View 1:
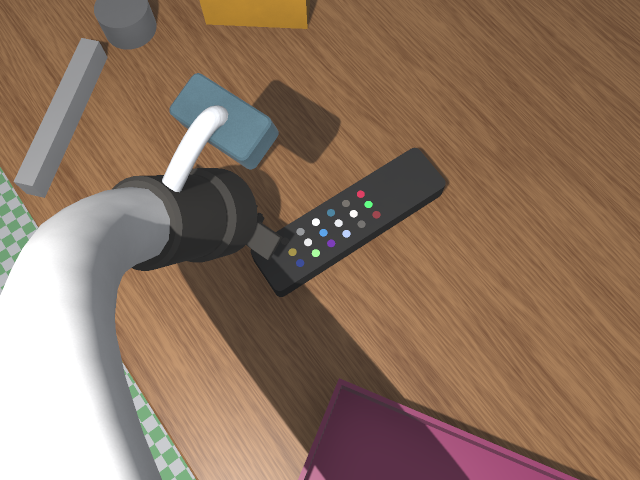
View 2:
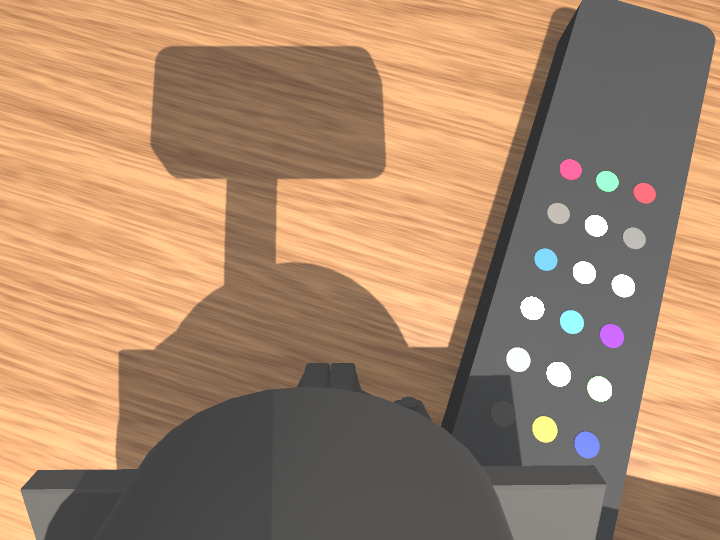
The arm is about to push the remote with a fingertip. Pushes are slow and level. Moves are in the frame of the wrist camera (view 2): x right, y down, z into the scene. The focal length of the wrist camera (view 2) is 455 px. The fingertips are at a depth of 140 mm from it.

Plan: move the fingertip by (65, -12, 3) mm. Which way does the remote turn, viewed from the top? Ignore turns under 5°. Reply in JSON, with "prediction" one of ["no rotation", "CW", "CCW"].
{"prediction": "CCW"}
